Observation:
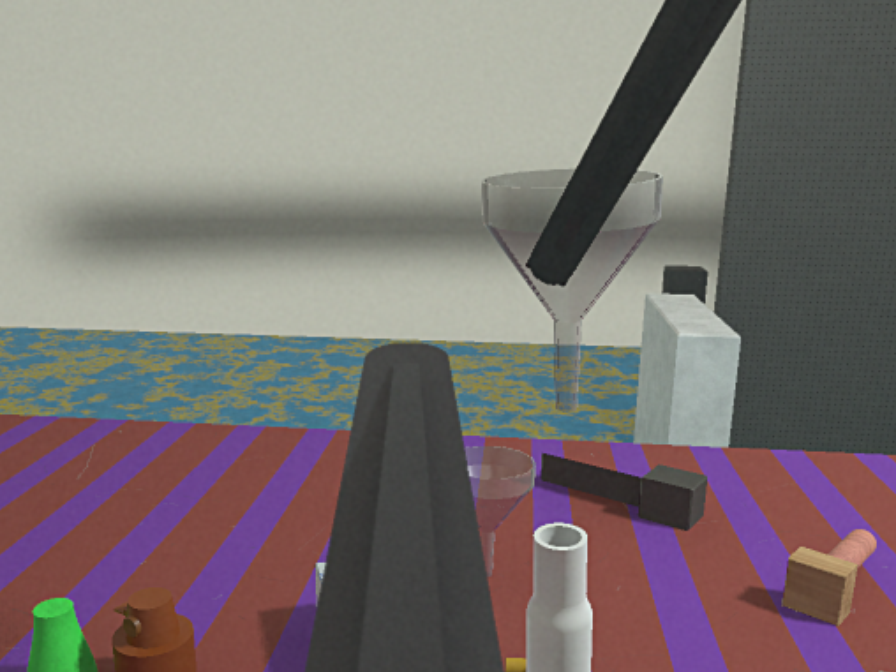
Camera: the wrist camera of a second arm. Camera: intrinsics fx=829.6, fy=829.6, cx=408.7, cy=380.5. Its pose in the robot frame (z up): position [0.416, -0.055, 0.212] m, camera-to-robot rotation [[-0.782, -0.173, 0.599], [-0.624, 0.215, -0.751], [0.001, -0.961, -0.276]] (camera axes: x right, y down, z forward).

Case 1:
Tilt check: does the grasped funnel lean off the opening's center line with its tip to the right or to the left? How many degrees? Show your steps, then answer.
Tip at (566, 407)
50 mm back along its center line: (569, 224)
If it were straight, that would be at (569, 224)
The difference has a component of 0.0 px to the left
At about 4.01 px/mm, that's 0.0 / 4.01 = 0.0 mm
Its back end leans asin(0.0 / 50) = 0° that way
Answer: 0°
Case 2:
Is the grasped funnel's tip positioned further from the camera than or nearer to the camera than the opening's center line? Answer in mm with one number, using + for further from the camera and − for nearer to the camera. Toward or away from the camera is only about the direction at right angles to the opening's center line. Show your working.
Tip at (566, 407), opening at (560, 536)
Gap along the axis ≈ 35.5 mm
Pushed straight in, it lands at (564, 522)
Its miss has a component of 13.8 px further from the camera
Scale that way ≈ 1.76 px/mm
Offset = 13.8 / 1.76 = 7.8 mm
Answer: 7.8
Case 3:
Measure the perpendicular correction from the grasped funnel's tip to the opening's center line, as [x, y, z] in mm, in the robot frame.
[-2.9, 7.3, -0.6]
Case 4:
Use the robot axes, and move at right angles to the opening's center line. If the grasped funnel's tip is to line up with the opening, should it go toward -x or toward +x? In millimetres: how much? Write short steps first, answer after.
Move to the right ≈ -0.9 mm, along [-0.88, -0.47, 0.04]
Move further from the camera ≈ -7.8 mm, along [0.47, -0.88, 0.07]
x: -0.9 × -0.88 + -7.8 × 0.47 = -2.9 mm
Answer: 2.9 mm -x
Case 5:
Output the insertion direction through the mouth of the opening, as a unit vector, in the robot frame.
[0.00, -0.08, -1.00]
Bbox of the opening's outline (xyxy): [539, 525, 581, 547]
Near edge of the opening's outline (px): (560, 547)
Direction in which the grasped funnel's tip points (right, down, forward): [0.05, 0.94, 0.33]
